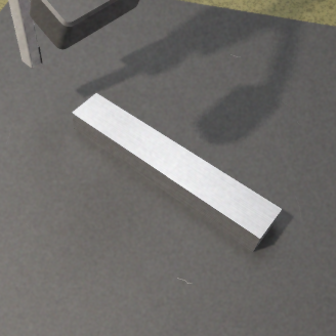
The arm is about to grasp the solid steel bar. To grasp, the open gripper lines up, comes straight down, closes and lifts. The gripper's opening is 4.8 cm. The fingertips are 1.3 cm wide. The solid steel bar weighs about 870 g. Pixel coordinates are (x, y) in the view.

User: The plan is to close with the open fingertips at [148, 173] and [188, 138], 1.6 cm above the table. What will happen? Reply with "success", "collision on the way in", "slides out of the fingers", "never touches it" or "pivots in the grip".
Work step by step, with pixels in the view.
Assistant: Way in: clear.
The fingers overlap it by 0.5 cm from their tips.
Width at the pads: 3.0 cm
Once gripped, the pads press on it head-on.
Weight: about 870 g
Center of mass: [166, 164], 0.2 cm horizontally from the middle of where it's gripped
The pads can hold that.
Answer: success
